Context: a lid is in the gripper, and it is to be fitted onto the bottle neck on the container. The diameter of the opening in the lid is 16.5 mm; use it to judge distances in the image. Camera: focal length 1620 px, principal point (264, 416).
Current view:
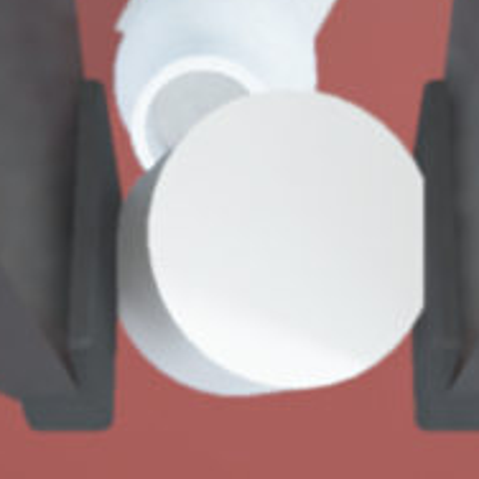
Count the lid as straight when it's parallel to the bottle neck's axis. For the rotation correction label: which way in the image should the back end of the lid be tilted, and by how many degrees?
Left, 15.2°
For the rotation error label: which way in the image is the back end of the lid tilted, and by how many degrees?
Right, 15.2°
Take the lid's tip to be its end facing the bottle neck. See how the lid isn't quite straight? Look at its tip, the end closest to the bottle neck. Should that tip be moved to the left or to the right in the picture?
Right
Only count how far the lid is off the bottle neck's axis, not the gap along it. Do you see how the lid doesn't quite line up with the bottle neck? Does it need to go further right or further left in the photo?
It needs to go further left.
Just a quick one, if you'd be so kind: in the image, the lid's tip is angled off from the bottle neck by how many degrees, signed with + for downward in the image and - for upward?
+22.8°
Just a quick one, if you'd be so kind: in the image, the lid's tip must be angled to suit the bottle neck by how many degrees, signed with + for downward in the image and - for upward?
-22.8°
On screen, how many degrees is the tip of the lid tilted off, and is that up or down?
22.8°, down
